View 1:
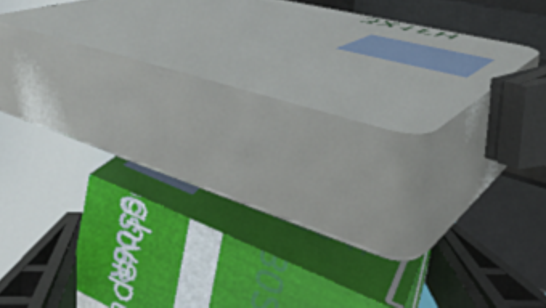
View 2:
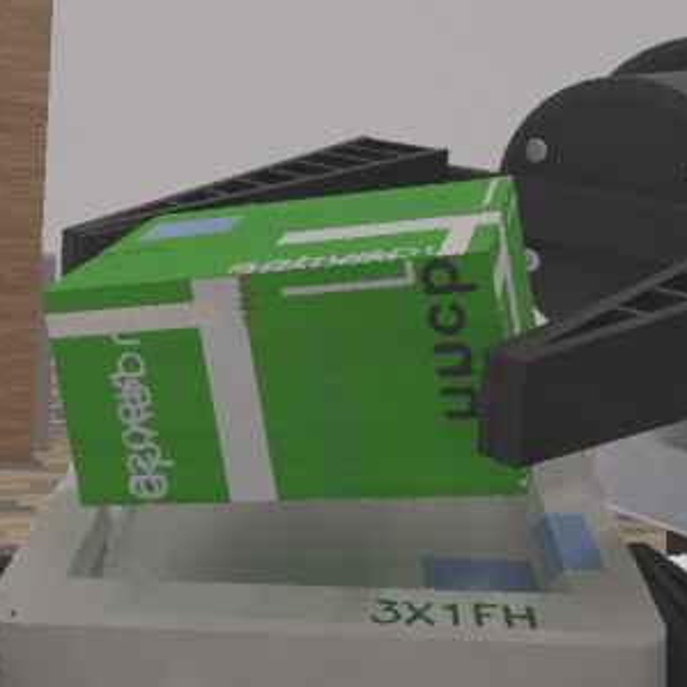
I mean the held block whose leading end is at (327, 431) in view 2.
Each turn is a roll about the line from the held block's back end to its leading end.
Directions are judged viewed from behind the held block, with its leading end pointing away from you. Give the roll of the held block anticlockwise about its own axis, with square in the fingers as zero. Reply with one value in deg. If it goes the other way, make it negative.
25
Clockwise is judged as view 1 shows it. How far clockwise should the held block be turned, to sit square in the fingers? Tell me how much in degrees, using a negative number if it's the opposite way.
-25
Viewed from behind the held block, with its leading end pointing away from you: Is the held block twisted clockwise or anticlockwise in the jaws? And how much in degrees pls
Anticlockwise, 25°
